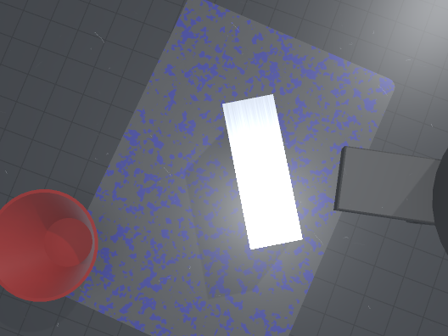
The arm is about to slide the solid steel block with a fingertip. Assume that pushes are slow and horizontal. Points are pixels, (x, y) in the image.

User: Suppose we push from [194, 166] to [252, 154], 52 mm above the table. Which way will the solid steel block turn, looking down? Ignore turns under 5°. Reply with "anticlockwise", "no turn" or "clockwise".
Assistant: clockwise
